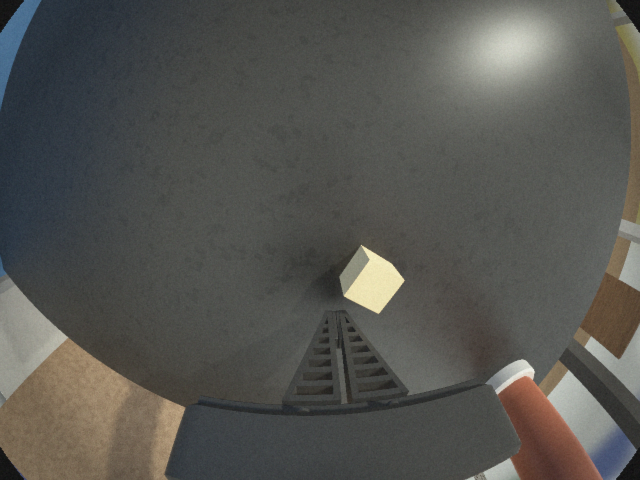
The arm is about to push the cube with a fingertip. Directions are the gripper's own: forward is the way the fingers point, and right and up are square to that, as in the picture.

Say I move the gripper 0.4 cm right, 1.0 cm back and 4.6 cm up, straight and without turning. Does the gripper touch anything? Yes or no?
Yes

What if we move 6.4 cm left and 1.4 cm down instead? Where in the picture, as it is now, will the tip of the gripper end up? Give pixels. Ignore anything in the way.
(237, 330)

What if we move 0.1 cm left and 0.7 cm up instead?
(333, 307)

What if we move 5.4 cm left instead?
(247, 316)

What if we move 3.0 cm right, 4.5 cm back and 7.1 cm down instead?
(379, 424)

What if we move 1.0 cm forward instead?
(334, 305)
